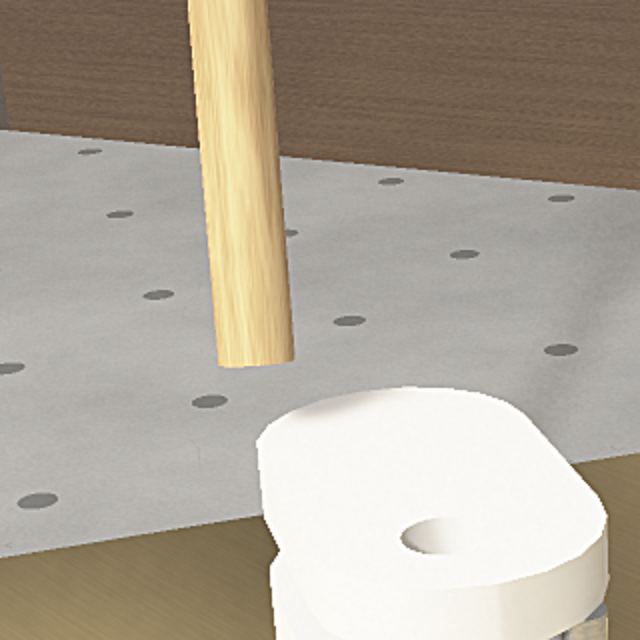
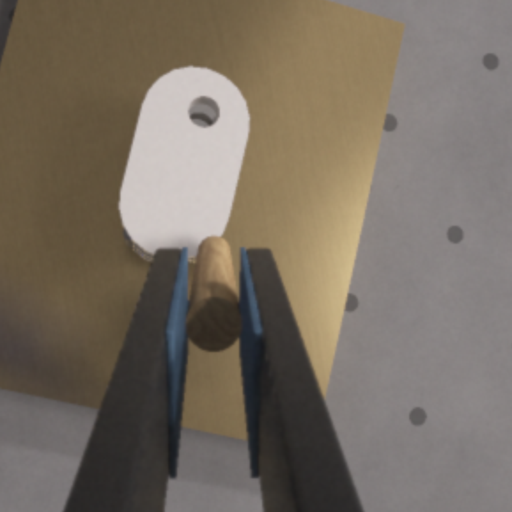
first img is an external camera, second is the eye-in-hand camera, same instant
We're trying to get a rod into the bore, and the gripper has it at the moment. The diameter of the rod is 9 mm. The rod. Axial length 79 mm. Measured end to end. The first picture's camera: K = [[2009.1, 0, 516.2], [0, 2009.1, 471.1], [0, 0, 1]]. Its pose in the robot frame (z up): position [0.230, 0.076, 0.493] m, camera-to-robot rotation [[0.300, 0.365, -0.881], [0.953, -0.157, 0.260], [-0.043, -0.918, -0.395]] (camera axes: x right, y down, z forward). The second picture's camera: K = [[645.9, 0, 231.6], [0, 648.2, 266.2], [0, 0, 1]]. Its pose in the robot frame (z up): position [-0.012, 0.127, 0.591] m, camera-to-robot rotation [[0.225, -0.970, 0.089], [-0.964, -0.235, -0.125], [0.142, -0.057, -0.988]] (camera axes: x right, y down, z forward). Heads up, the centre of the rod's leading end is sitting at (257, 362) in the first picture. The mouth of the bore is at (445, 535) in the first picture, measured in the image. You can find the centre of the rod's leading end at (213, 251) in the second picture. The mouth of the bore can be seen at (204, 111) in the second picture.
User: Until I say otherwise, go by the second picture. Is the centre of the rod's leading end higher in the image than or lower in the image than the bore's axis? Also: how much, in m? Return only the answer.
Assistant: 0.0415 m lower
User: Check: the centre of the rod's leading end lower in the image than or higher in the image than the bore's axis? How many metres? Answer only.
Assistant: 0.0415 m lower
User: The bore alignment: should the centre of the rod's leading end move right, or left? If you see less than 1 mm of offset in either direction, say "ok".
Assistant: Left
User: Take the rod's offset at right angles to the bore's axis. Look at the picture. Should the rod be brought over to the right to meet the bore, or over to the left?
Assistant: left
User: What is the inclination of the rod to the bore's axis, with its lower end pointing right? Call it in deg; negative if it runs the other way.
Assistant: 6
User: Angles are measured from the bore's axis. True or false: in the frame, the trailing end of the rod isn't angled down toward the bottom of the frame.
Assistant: False
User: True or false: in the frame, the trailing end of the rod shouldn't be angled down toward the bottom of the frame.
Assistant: True
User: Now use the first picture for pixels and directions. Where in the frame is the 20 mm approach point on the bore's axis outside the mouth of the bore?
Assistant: (434, 352)
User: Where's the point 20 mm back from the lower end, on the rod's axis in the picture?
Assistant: (243, 191)
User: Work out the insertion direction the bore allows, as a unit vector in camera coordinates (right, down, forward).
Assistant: [0.04, 0.92, 0.39]
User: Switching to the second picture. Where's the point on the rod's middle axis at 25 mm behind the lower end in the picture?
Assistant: (213, 266)
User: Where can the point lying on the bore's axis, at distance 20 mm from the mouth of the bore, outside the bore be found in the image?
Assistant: (211, 89)
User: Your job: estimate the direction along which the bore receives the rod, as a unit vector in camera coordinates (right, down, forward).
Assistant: [-0.14, 0.06, 0.99]
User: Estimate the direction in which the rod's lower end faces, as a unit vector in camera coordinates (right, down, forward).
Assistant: [-0.03, -0.17, 0.99]
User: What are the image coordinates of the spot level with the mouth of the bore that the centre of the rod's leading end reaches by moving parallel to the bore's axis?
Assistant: (210, 253)
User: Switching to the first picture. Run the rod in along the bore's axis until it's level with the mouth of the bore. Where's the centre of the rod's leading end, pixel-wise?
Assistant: (262, 419)
